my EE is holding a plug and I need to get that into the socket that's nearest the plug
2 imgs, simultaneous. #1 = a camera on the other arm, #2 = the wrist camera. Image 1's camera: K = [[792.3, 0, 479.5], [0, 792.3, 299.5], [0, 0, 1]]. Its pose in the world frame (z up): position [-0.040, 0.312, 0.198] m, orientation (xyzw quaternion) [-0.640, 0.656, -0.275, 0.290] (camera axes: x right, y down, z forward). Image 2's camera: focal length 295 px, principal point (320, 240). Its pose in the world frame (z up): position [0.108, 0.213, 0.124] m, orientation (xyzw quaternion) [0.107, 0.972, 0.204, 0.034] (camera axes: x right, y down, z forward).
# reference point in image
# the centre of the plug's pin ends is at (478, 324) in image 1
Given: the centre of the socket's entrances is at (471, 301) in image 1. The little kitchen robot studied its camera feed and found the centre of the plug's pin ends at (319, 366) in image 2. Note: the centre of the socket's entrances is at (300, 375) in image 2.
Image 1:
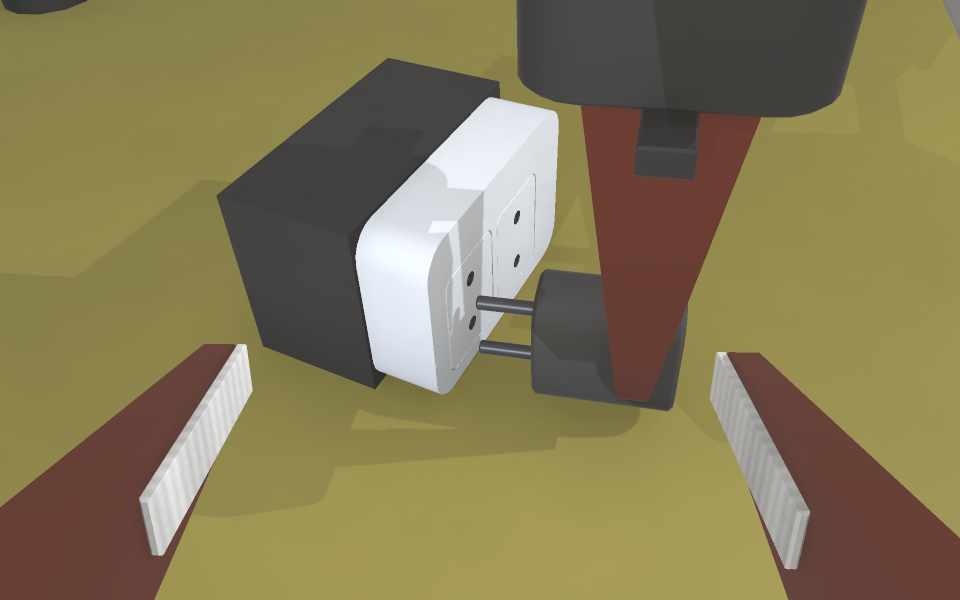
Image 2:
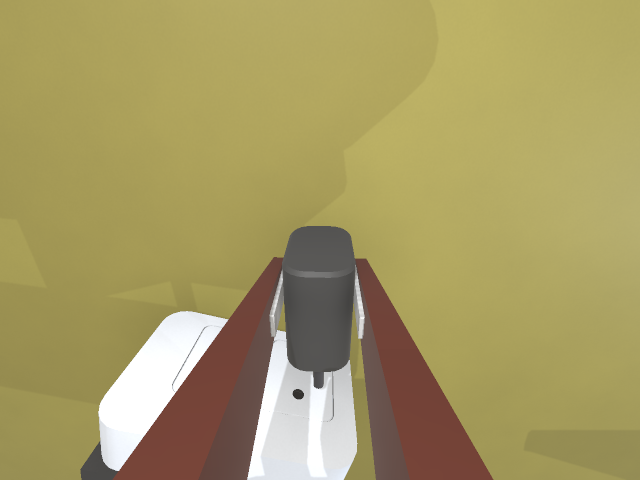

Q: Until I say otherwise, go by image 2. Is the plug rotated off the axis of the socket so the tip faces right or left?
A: Right
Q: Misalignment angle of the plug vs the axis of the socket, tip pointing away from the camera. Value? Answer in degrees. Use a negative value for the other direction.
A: 4.1
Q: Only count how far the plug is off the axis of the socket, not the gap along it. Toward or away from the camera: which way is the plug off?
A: Away from the camera
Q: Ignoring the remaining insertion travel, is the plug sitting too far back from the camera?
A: Yes.
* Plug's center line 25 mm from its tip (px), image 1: (559, 334)
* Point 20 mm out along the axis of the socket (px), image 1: (529, 320)
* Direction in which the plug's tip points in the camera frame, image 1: [-0.98, -0.11, 0.19]
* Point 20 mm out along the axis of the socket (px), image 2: (310, 342)
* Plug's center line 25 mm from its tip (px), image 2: (319, 322)
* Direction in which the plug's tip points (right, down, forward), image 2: [0.00, 0.91, 0.42]
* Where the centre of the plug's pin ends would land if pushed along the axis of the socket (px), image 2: (315, 376)
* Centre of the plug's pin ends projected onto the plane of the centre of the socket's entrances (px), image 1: (461, 319)
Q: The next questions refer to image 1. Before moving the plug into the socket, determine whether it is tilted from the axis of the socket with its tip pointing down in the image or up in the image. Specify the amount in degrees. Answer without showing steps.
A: 11.3 degrees down
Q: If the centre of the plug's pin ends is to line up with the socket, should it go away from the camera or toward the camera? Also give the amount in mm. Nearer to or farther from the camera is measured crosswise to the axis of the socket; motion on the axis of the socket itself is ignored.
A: 3.8 mm away
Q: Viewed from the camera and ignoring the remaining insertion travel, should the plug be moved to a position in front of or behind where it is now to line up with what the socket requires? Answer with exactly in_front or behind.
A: behind
